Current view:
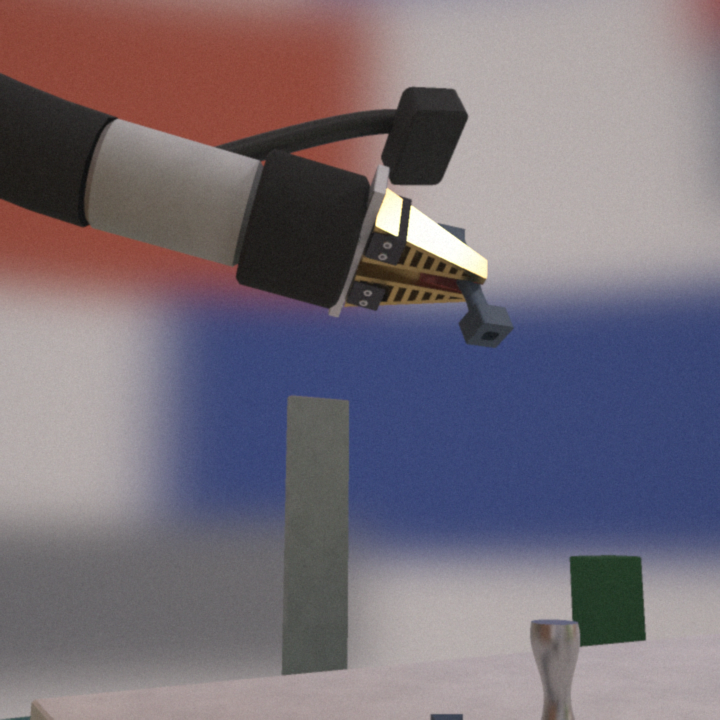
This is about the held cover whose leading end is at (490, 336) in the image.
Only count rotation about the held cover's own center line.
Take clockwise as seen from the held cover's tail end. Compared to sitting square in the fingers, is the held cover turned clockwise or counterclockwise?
Counterclockwise
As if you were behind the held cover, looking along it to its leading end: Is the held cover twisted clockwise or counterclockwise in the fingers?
Counterclockwise
